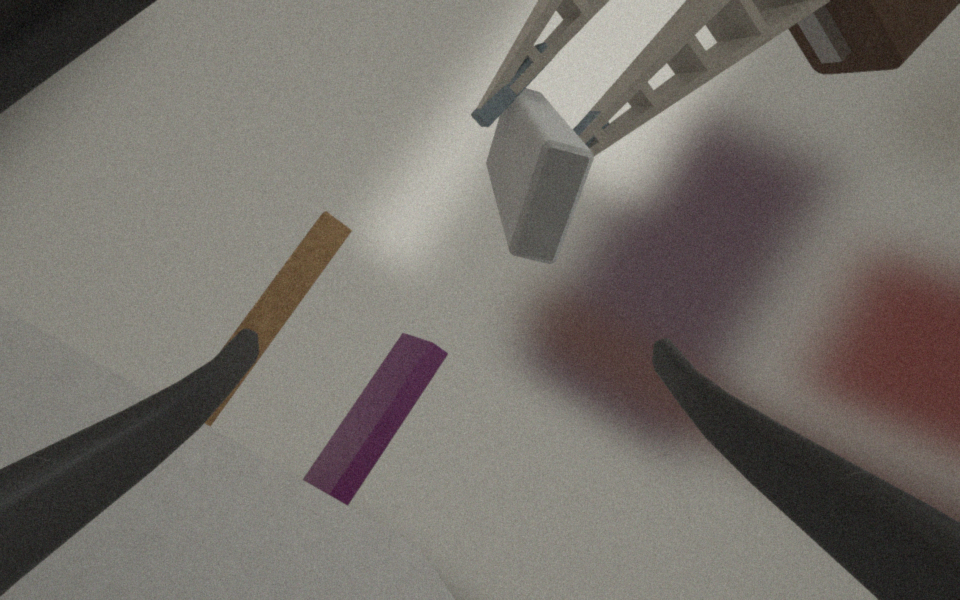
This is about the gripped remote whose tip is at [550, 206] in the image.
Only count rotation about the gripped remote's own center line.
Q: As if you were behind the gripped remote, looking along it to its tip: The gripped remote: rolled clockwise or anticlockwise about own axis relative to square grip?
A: Clockwise

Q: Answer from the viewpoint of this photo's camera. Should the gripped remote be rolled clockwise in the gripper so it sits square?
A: Yes
